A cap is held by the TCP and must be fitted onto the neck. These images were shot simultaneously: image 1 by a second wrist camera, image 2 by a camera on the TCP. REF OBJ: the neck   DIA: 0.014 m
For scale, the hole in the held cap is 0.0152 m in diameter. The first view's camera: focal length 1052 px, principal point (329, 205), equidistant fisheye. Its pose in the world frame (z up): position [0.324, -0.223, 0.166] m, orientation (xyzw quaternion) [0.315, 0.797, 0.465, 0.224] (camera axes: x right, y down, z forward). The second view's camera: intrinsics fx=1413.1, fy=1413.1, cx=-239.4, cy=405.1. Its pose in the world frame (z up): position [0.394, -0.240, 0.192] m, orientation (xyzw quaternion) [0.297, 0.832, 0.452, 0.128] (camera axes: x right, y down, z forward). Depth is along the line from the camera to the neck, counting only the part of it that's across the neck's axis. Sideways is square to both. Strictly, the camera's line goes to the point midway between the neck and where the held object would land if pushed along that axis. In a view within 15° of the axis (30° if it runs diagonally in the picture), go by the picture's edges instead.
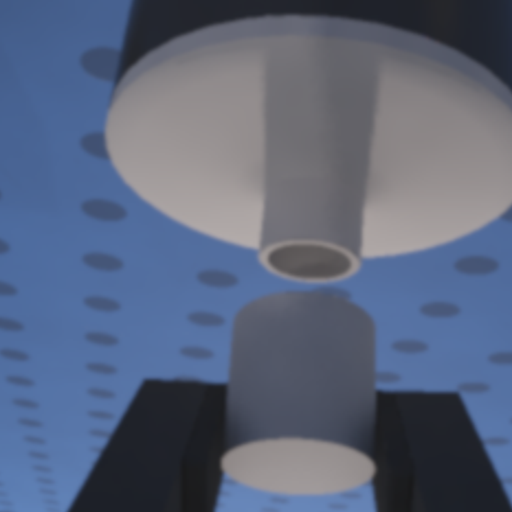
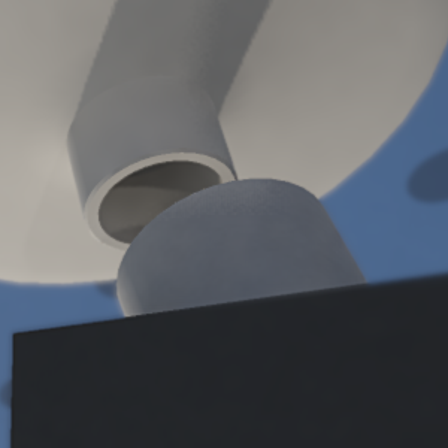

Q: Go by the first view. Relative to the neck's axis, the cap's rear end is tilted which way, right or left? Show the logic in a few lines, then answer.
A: Leading end at (304, 326)
10 mm back along its center line: (301, 397)
If it were straight, that would be at (298, 401)
The difference has a component of 2.5 px right
At about 8.24 px/mm, that's 2.5 / 8.24 = 0.3 mm
Its rear end leans asin(0.3 / 10) = 2° that way, so its leading end points left
Final answer: right
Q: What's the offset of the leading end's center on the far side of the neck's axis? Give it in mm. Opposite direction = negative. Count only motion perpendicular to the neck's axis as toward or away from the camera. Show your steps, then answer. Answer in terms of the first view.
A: The first view: leading end at (304, 326), neck at (309, 262)
The second view: leading end at (221, 260), neck at (161, 204)
Let g be the gap along the axis, d the offset away from the first view's camera, and s the offset to the right in the first view
s ≈ 0.0 mm
In the first view it looks 8.1 mm out along the axis: 0.91 g + 0.42 d = 8.1
In the second view it looks 3.4 mm across the axis (right is positive): -0.56 d + 0.83 s = 3.4
Solving: g = 11.7 mm, d = -6.1 mm
Final answer: -6.1
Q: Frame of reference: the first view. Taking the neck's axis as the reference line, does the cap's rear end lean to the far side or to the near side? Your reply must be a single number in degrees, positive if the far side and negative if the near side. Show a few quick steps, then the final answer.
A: Leading end at (304, 326)
10 mm back along its center line: (301, 397)
If it were straight, that would be at (298, 401)
The difference has a component of 3.4 px to the near side
At about 2.41 px/mm, that's 3.4 / 2.41 = 1.4 mm
Its rear end leans asin(1.4 / 10) = 8° that way, so its leading end points to the far side
Final answer: -8
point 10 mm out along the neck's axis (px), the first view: (304, 330)
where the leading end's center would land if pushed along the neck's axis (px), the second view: (189, 157)
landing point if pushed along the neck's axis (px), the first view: (311, 242)
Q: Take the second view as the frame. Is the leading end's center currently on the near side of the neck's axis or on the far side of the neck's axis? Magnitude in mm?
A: near side, 5.0 mm
